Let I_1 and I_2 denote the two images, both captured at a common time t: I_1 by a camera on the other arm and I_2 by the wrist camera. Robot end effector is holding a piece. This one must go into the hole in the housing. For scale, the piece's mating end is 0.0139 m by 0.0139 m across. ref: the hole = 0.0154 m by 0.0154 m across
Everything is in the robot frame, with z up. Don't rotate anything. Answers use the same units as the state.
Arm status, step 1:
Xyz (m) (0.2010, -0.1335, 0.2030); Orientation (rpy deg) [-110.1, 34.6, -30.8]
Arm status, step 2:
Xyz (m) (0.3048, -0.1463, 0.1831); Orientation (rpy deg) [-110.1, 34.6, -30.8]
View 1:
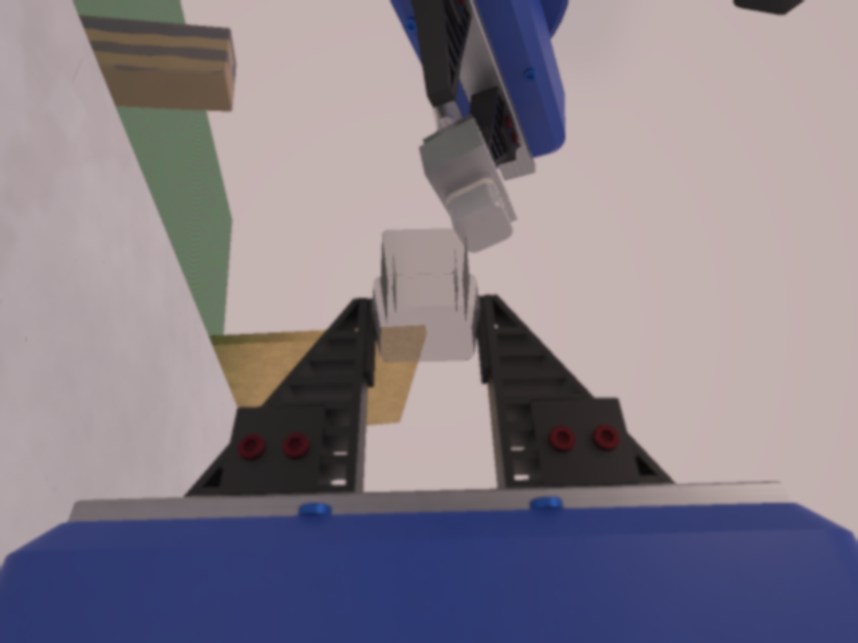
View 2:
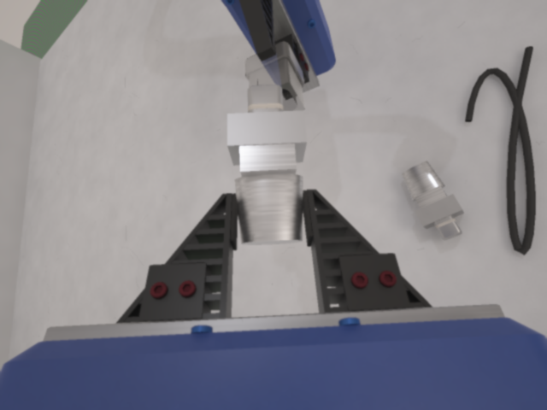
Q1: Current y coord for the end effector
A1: -0.1463 m
